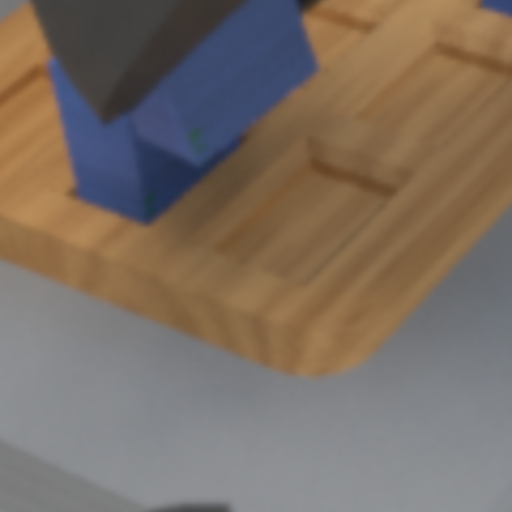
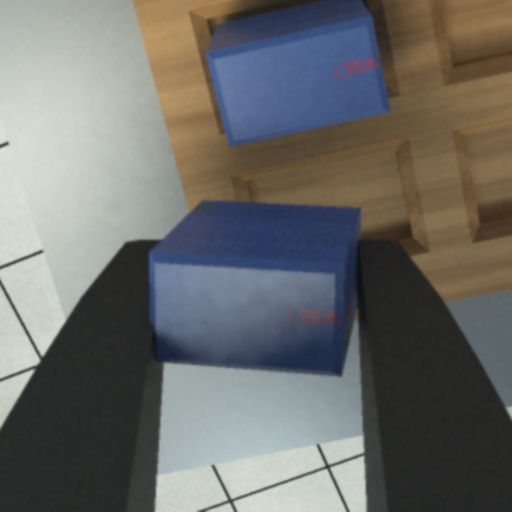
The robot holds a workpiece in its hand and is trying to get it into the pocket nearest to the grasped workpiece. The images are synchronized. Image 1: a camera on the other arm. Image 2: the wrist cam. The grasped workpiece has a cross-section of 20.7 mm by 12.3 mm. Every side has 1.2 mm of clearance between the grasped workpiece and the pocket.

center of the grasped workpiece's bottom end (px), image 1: [231, 107]
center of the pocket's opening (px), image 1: [304, 206]
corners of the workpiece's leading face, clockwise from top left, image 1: [149, 138], [258, 53], [312, 76], [202, 164]
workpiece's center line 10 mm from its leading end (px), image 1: [205, 43]
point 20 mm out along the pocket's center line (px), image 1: [289, 81]
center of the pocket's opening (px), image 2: [331, 214]
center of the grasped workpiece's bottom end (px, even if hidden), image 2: [281, 247]
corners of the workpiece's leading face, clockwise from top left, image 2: [210, 205], [354, 212], [352, 291], [210, 282]
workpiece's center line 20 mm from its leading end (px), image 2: [251, 301]
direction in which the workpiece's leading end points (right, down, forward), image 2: [0.17, -0.18, 0.97]
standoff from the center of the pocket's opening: 19.0 mm
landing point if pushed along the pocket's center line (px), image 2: [280, 198]
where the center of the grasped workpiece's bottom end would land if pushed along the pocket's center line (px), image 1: [249, 226]
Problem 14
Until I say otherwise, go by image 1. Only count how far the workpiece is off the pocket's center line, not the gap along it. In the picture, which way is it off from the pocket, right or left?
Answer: left
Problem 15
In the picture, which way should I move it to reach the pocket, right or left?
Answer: right
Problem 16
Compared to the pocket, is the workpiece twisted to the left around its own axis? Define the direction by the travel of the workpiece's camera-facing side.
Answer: yes
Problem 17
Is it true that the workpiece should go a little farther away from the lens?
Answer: Yes
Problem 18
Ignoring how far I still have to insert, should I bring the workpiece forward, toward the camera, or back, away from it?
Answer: I should bring it back.
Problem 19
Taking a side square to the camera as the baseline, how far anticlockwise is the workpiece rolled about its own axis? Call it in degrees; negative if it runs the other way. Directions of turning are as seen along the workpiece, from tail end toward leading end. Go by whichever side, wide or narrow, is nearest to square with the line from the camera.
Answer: 28
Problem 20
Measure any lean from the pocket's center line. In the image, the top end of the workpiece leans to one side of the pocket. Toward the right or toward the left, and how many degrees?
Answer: Toward the left, 11°
